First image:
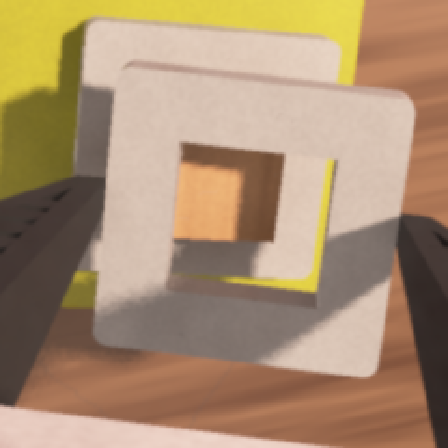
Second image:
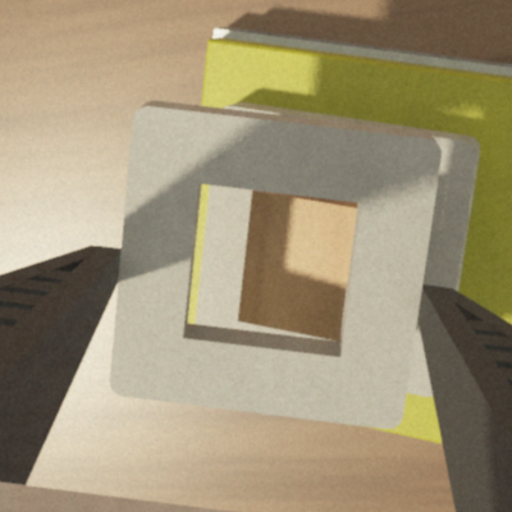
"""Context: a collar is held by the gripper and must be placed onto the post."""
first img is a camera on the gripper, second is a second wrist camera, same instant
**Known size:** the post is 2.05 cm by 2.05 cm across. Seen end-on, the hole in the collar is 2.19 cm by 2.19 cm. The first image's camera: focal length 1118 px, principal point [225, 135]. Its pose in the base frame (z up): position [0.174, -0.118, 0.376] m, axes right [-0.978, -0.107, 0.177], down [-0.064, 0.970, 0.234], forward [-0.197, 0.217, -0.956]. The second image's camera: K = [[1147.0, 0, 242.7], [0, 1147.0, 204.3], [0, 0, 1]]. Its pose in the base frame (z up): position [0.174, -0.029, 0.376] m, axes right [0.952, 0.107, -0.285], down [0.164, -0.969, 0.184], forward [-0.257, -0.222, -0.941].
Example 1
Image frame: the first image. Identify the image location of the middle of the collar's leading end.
[251, 212]
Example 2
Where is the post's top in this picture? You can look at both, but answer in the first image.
[216, 175]
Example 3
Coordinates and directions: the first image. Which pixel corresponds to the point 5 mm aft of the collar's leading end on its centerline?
[249, 222]
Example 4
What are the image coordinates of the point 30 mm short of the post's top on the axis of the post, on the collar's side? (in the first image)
[257, 238]
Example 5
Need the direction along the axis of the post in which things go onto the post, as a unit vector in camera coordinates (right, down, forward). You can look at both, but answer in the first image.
[-0.18, -0.23, 0.96]
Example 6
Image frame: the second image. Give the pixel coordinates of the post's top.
[310, 269]
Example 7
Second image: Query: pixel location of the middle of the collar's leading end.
[272, 259]
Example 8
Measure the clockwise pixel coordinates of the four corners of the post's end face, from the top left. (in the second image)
[252, 190], [388, 213], [369, 347], [237, 321]
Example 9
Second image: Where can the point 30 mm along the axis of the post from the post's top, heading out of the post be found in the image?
[254, 326]
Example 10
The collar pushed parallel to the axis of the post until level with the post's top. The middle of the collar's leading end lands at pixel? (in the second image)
[287, 245]
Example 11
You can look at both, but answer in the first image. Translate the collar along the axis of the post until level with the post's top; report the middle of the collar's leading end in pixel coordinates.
[239, 195]
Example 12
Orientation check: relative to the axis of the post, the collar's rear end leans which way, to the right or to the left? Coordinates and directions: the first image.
Left
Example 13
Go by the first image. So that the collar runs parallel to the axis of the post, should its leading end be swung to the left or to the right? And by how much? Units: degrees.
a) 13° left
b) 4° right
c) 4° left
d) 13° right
a
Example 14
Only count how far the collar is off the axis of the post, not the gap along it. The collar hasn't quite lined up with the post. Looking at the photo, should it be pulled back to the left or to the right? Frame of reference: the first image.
It should be pulled back to the left.
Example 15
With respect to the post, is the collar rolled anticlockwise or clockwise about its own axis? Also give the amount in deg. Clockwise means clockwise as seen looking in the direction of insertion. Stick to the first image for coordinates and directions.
0°
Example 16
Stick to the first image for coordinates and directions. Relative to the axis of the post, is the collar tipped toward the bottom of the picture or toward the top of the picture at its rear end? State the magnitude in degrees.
1° up
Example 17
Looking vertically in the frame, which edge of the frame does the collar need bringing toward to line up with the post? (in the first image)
The top edge
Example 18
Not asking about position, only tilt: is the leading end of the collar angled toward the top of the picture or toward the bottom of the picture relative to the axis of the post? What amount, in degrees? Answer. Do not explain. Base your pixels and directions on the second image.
1° up
